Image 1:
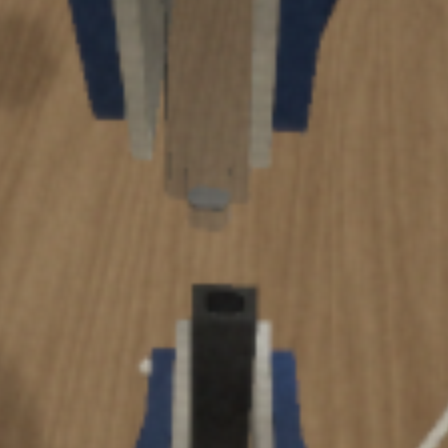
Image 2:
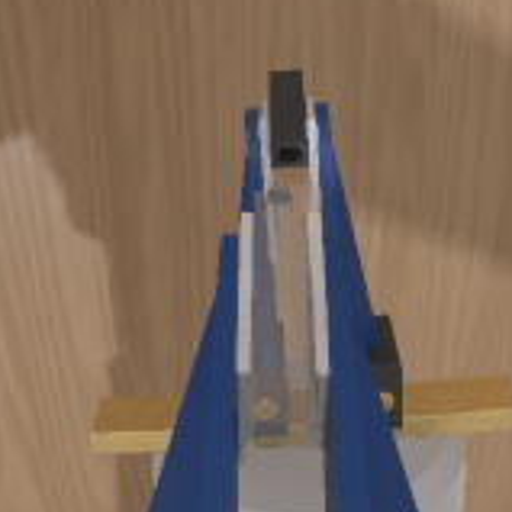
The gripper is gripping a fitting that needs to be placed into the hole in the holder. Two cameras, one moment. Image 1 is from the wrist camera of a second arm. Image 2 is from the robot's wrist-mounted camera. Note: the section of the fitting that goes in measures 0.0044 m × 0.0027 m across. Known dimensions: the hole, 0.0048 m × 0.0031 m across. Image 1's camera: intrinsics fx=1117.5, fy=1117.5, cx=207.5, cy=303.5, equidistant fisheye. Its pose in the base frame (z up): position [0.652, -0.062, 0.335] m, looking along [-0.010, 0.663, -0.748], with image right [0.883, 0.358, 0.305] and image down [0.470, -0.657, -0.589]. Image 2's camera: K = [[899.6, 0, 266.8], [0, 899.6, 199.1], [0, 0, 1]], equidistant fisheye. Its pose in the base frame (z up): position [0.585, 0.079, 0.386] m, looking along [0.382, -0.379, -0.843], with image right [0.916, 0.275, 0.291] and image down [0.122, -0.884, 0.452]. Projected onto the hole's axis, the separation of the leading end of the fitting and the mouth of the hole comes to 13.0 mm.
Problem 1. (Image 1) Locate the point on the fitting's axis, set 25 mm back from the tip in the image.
[211, 28]
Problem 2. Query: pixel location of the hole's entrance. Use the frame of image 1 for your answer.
[224, 301]
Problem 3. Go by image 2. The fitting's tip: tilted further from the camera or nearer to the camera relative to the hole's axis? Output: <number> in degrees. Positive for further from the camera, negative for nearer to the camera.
0
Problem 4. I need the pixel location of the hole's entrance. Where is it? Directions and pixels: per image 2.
[289, 154]
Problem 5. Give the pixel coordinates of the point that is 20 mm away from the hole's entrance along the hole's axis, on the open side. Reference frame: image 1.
[229, 174]
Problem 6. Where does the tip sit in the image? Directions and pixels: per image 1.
[208, 221]
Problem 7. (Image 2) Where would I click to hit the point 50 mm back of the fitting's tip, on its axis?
[282, 368]
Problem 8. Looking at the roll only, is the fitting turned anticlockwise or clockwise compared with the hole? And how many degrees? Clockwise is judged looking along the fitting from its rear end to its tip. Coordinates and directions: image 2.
Can't tell exactly from this view: probably between 15° clockwise and 16° anticlockwise. I'd look again from closer, or from another side.
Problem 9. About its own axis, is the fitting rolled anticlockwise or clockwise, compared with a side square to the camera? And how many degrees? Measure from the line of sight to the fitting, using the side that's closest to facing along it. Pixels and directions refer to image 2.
Can't tell exactly from this view: probably between 20° clockwise and 16° anticlockwise. I'd look again from closer, or from another side.
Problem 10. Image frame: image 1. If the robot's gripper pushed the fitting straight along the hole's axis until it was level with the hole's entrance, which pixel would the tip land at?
[206, 300]
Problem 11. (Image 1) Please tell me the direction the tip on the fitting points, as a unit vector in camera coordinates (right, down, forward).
[-0.01, 0.64, 0.77]
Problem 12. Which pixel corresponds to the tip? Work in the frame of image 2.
[279, 187]
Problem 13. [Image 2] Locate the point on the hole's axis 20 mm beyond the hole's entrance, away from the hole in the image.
[291, 206]
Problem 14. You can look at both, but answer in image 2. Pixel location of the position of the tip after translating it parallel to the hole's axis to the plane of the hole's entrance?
[278, 155]
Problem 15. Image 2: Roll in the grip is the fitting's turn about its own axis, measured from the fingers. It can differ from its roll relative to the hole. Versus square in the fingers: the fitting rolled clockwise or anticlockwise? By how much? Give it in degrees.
Unclear from this view: somewhere between 26° clockwise and 6° anticlockwise. I'd look again from closer, or from another side.
